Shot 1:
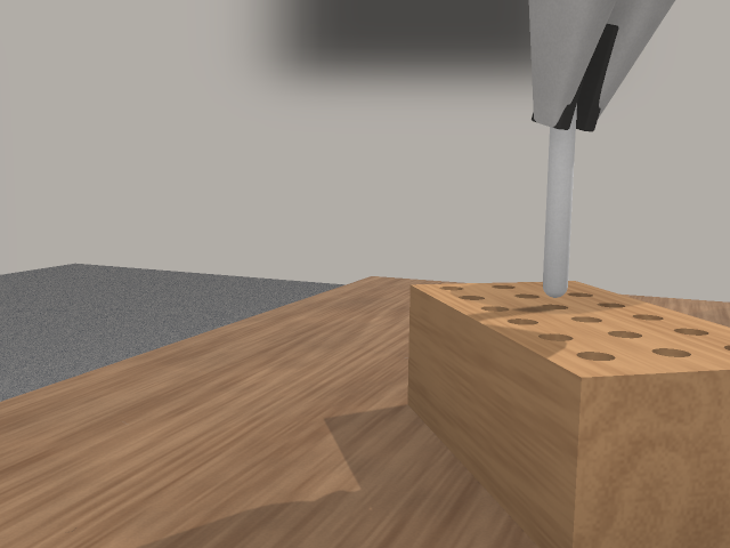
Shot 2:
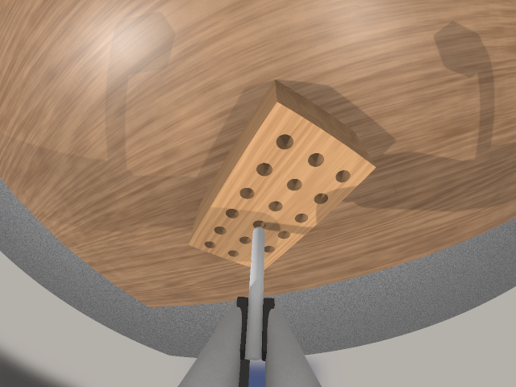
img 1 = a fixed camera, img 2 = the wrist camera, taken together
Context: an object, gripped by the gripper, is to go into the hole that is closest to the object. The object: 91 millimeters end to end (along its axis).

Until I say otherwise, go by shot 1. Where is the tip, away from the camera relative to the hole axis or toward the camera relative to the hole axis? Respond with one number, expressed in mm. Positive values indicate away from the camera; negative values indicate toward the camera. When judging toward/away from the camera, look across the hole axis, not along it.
0.0
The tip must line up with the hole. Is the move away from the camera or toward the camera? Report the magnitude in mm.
0.0 mm
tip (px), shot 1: [554, 297]
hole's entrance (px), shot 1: [554, 307]
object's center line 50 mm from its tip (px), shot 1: [561, 150]
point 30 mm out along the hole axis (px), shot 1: [558, 220]
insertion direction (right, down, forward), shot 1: [-0.01, 0.99, 0.13]
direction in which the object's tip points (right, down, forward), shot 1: [-0.01, 0.99, 0.13]
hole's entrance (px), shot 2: [259, 224]
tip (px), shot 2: [259, 228]
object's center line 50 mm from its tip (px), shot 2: [256, 291]
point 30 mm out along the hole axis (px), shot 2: [257, 259]
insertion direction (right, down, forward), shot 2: [0.03, -0.67, 0.74]
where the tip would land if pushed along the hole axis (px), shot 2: [259, 224]
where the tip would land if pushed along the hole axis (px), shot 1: [554, 306]
